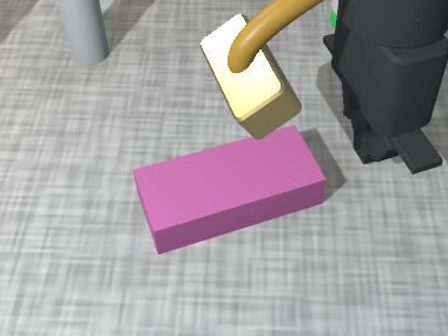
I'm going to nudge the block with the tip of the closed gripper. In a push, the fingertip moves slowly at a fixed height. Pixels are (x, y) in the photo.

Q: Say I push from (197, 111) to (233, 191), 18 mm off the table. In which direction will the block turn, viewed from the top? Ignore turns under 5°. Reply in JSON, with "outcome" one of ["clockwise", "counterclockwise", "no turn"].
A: {"outcome": "no turn"}

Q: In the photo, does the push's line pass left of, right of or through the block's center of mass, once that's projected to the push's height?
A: Through it

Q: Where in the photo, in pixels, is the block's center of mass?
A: (229, 186)
